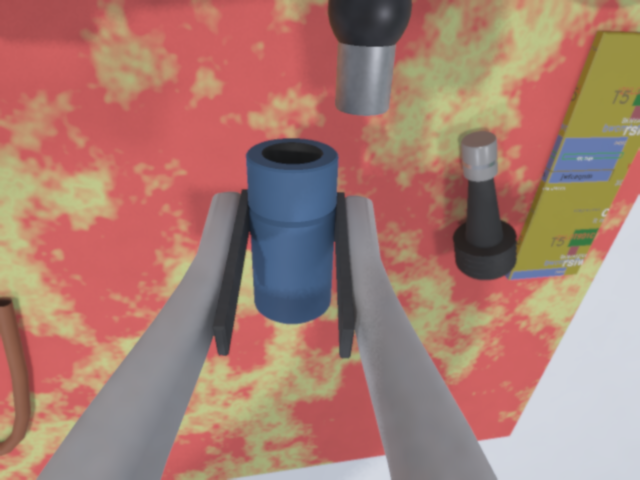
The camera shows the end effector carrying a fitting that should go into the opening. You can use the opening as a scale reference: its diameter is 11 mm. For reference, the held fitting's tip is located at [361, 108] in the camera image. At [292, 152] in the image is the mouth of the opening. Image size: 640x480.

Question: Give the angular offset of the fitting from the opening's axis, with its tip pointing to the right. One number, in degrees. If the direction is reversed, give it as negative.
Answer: 0
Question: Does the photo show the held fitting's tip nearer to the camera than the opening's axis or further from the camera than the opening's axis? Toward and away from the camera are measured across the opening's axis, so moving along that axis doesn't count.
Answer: further
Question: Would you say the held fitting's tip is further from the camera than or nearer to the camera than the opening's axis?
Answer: further
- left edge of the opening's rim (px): [262, 151]
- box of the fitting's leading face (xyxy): [336, 101, 387, 115]
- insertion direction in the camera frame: [-0.03, 0.85, 0.52]
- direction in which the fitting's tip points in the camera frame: [-0.03, 0.85, 0.52]
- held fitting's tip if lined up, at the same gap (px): [292, 108]
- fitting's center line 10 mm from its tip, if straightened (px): [366, 48]
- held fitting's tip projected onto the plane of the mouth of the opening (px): [358, 151]
